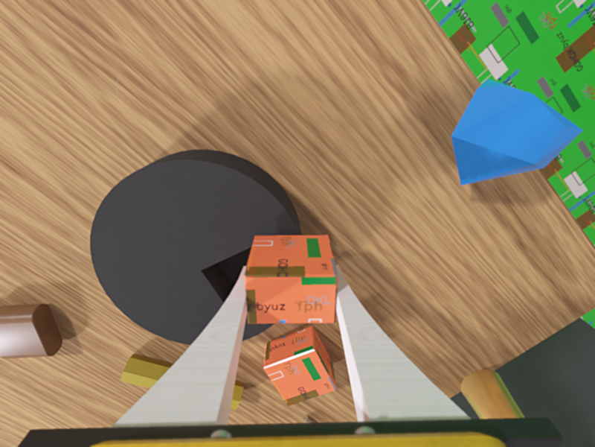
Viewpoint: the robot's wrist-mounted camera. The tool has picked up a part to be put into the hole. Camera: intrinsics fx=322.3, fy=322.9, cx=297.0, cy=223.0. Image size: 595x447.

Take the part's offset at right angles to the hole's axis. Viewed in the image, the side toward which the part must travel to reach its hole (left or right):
Left
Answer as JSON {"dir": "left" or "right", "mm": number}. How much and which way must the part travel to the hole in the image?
{"dir": "left", "mm": 26.1}
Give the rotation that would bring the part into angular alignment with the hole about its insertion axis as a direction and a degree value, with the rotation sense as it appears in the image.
anticlockwise 26 deg
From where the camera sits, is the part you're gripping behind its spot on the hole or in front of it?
In front
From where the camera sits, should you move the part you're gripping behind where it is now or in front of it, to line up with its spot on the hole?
Behind
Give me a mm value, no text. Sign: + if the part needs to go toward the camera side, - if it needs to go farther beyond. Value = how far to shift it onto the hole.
-20.3
